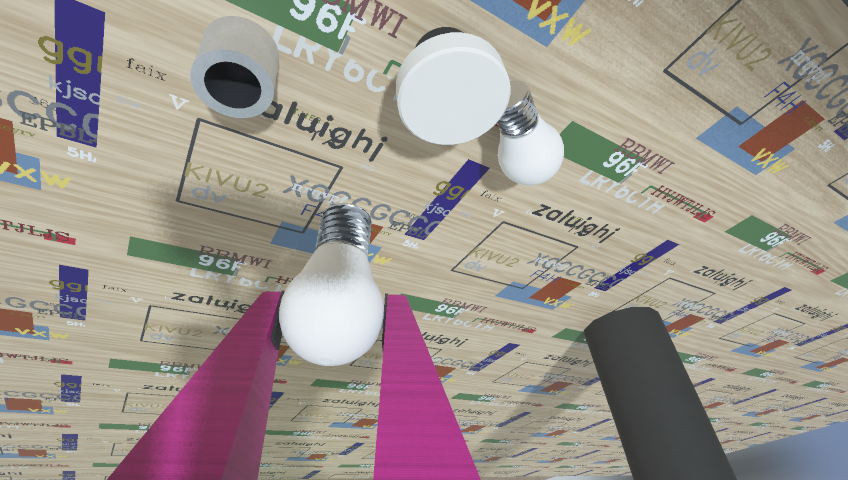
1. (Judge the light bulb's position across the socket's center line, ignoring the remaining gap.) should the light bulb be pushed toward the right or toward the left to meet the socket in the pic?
toward the left
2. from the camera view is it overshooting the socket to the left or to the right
to the right
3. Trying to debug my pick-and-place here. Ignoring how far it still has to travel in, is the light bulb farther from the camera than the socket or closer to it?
Farther
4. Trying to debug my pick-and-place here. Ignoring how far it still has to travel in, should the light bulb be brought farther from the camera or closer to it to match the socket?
Closer
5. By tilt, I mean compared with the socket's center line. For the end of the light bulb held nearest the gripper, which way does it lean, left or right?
left
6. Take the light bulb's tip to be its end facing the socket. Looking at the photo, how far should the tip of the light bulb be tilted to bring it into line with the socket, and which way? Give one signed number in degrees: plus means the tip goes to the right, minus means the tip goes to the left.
-7°
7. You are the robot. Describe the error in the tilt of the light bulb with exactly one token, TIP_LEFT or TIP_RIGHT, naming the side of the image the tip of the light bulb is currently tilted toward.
TIP_RIGHT
